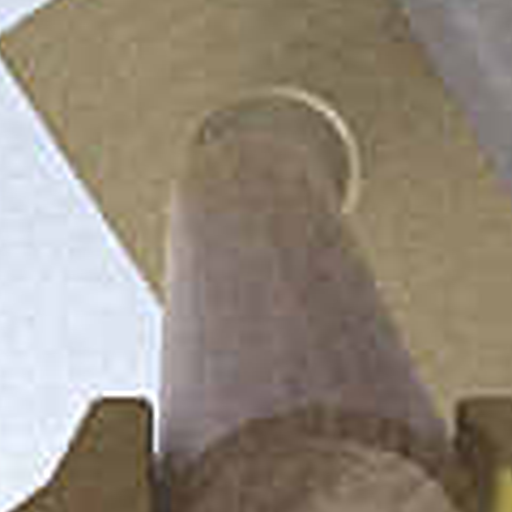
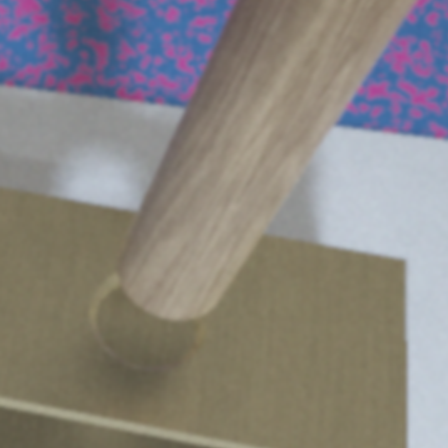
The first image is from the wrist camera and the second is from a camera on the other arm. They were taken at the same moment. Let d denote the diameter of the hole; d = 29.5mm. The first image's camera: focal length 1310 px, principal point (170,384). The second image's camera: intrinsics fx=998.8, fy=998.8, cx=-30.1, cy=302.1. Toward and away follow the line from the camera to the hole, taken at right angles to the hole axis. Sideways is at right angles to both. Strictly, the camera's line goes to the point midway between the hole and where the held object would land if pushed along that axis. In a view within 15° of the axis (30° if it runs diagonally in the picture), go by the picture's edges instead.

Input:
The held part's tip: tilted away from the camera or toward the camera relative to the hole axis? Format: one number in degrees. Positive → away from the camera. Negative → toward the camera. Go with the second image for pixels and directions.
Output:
-6

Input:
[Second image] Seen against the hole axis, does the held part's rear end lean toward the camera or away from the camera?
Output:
away

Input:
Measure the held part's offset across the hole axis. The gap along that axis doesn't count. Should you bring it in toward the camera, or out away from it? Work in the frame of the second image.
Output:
Out away from it

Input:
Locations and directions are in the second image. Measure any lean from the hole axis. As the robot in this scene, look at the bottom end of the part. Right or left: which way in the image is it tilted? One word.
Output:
left

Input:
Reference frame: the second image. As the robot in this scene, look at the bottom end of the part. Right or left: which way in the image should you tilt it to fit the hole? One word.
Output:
right
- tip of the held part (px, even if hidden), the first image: (250,209)
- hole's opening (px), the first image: (272,174)
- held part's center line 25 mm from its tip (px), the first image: (258,246)
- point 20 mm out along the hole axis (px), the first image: (265,193)
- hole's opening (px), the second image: (148,317)
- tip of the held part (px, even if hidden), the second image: (166,277)
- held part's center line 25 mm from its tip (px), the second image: (199,219)
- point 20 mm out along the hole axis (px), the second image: (161,282)
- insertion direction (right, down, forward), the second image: [-0.02, 0.48, 0.88]
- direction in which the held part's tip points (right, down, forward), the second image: [-0.14, 0.53, 0.84]
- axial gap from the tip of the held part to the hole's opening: 0.0272 m
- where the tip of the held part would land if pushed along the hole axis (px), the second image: (148,325)
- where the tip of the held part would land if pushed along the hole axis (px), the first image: (262,182)

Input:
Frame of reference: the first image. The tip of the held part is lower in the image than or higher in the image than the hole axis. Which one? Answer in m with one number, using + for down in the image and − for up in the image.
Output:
0.0015
